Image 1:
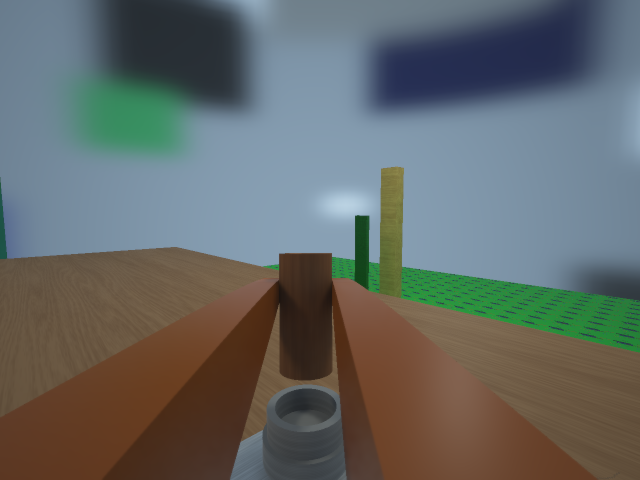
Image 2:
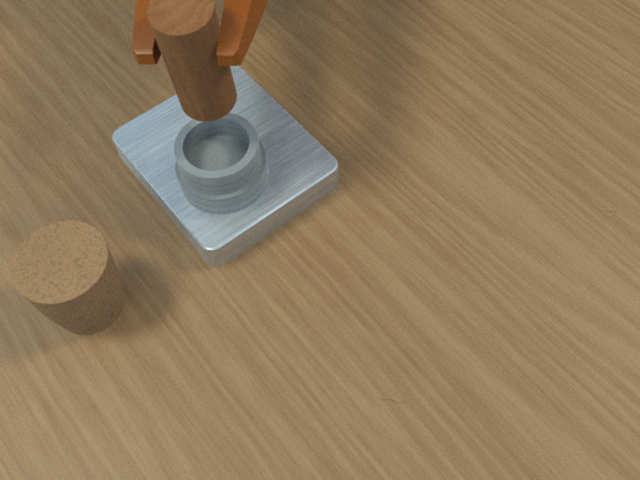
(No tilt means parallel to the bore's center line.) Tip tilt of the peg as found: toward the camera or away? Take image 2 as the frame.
As found, the tip is tilted 6.2° away from the camera.

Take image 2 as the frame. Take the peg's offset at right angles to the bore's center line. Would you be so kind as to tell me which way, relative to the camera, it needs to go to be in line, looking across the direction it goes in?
Toward the camera

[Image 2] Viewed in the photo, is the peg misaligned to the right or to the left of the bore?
Right

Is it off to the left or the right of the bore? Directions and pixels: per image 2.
right

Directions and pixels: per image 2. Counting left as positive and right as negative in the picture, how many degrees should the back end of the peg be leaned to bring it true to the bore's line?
-2.0°

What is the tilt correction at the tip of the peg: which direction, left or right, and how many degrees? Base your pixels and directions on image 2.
Left, 2.0°

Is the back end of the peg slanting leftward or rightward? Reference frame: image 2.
It slants leftward.
